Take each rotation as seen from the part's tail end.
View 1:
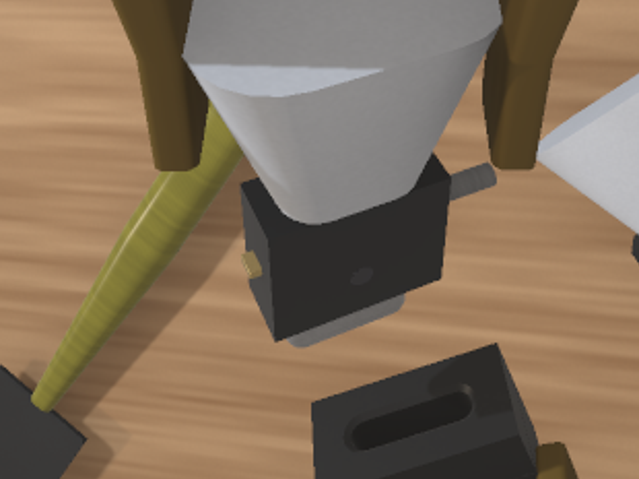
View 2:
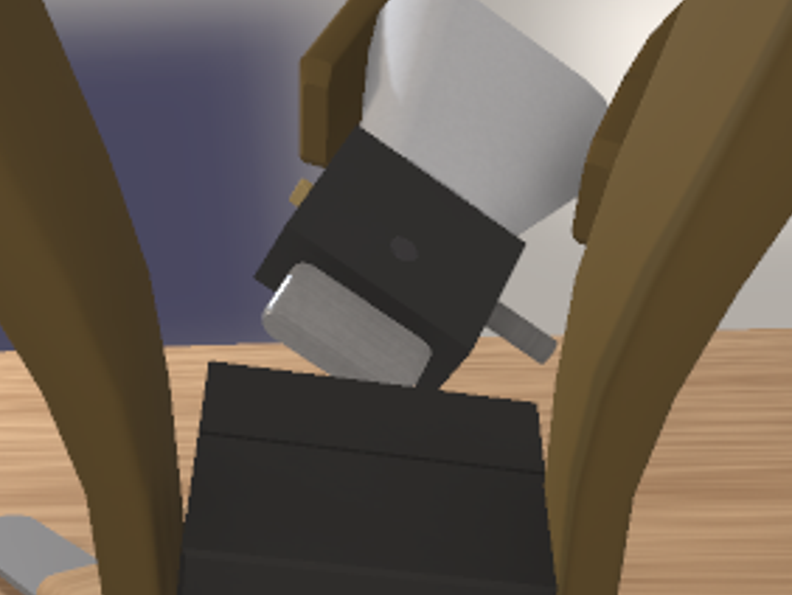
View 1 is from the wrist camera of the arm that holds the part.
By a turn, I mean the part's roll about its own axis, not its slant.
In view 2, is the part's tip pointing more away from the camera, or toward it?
Toward

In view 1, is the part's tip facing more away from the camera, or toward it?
Away

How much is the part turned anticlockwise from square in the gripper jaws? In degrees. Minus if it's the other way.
24
